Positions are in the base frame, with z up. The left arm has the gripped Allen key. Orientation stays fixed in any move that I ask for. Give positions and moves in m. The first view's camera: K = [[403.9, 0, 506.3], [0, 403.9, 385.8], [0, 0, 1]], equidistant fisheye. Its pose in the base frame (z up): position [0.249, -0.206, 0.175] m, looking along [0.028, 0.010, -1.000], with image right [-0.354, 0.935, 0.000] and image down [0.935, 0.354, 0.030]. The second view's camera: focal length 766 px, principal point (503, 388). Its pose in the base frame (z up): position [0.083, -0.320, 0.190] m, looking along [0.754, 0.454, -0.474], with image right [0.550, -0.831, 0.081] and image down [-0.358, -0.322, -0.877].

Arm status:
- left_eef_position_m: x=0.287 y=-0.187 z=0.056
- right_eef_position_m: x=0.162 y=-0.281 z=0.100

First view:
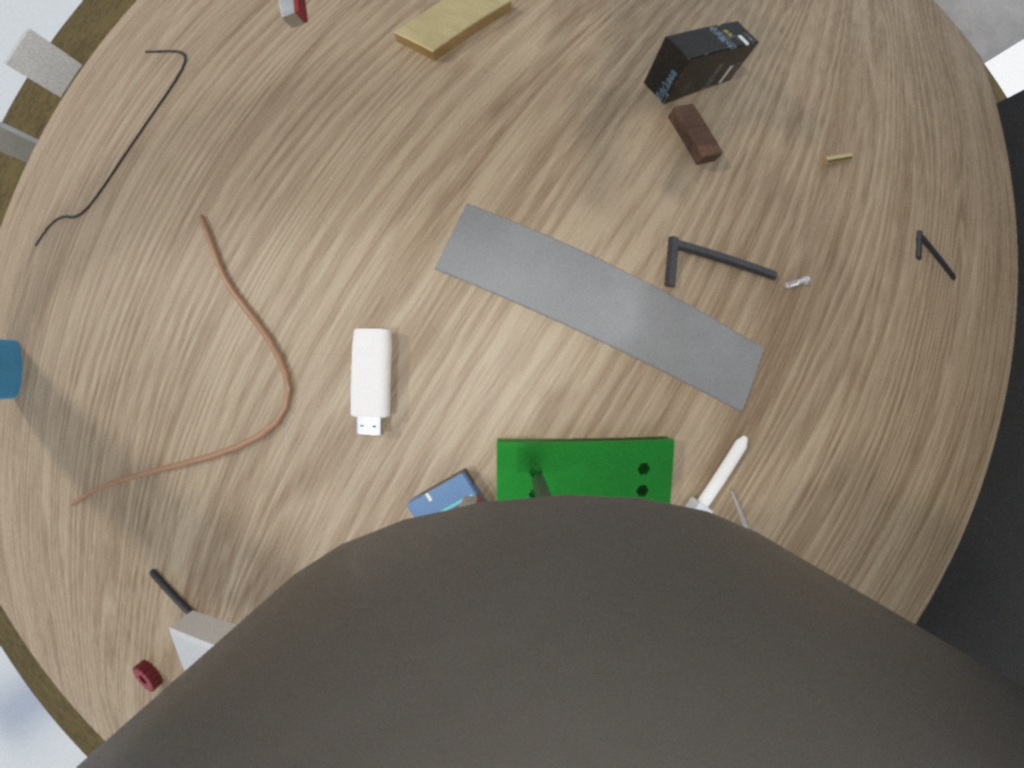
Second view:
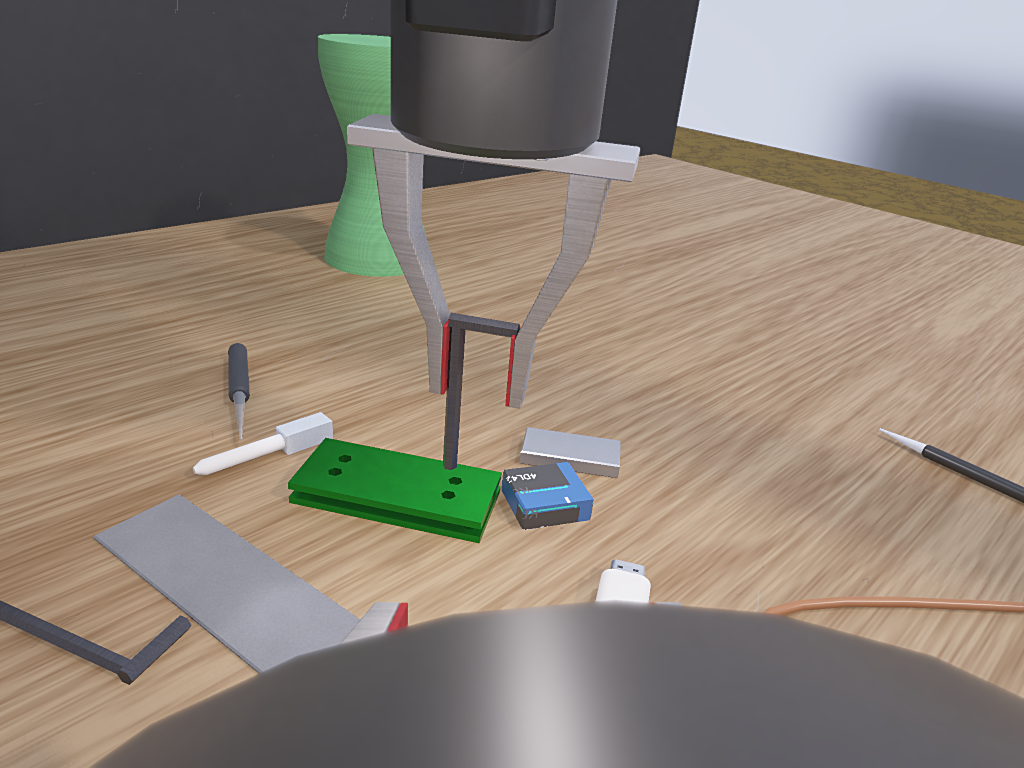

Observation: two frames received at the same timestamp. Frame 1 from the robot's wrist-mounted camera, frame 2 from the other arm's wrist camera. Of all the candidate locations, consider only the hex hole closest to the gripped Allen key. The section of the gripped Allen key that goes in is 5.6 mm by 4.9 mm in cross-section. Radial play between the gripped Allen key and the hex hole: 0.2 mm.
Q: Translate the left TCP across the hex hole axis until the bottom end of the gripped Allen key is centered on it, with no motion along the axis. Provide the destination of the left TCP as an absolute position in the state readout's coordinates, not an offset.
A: x=0.287 y=-0.187 z=0.056
